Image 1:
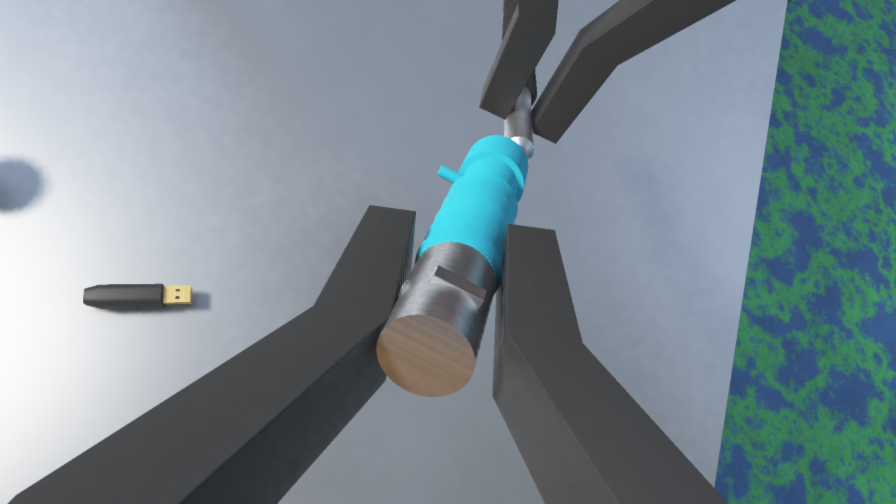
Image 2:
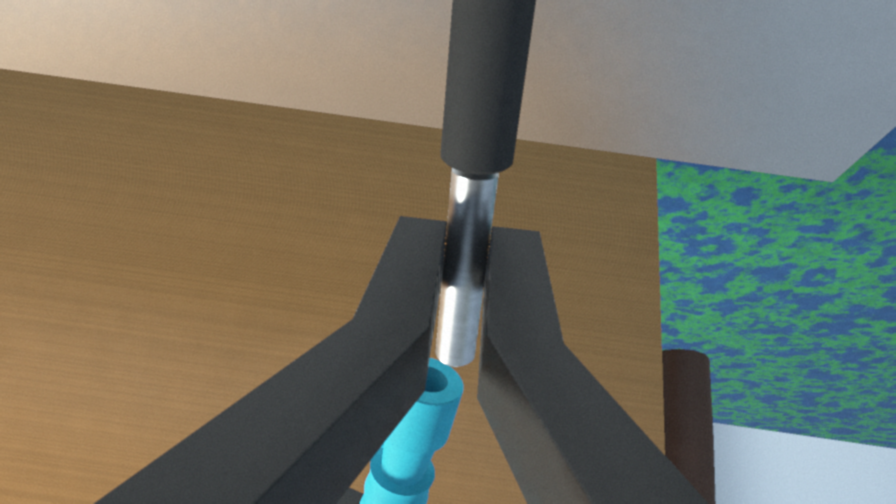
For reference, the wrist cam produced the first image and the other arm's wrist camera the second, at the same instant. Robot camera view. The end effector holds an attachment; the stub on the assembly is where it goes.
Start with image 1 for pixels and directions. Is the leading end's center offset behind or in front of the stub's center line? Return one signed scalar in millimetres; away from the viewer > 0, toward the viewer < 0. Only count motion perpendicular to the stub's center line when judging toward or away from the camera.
-0.4

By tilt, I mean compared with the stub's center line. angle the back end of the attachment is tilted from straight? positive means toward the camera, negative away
+8°

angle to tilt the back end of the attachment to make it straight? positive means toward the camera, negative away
-8°

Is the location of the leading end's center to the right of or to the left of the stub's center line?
left

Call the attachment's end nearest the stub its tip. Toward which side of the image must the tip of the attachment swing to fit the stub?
Left
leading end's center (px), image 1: (497, 165)
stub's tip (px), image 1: (518, 153)
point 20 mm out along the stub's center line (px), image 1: (519, 197)
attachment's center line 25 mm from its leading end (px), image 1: (480, 210)
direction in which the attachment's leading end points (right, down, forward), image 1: [0.19, -0.44, 0.88]
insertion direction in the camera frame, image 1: [0.08, -0.57, 0.82]
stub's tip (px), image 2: (454, 359)
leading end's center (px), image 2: (428, 378)
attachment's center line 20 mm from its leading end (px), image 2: (405, 457)
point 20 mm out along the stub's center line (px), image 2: (445, 440)
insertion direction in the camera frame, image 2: [0.08, -0.87, -0.49]
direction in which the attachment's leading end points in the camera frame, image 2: [0.24, -0.88, -0.42]
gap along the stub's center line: 6.7 mm
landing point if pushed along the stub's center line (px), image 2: (430, 350)
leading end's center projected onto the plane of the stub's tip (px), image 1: (497, 151)

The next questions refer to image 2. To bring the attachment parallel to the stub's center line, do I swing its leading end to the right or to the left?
left

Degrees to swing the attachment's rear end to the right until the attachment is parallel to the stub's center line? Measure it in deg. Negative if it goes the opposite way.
9
